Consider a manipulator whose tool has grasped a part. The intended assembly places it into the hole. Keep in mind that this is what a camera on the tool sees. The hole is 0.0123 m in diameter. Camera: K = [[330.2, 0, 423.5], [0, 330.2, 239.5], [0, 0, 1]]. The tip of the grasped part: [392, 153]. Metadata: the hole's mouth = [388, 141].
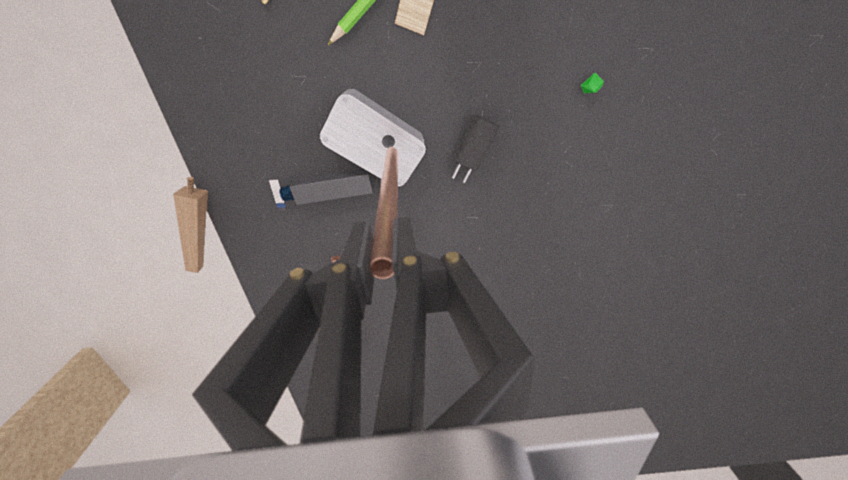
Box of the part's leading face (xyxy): [385, 147, 398, 160]
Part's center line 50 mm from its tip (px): [390, 175]
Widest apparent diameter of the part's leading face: 13 px
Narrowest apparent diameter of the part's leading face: 13 px
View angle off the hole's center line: 15 degrees
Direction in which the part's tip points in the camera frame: [-0.06, -0.52, 0.85]
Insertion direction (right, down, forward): [-0.06, -0.52, 0.85]
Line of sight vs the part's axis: 17 degrees
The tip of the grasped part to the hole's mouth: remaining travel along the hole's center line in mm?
Unclear when looking along the axis: probably 10 to 42 mm. A look from the side would help.
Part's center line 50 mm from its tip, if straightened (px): [390, 175]
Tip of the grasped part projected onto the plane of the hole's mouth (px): [393, 143]
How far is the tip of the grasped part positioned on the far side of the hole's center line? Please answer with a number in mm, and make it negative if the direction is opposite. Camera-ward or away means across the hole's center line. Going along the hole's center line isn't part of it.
1
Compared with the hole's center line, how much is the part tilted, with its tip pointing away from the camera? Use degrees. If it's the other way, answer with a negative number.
0
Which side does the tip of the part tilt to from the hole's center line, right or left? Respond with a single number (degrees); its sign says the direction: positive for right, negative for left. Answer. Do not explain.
0
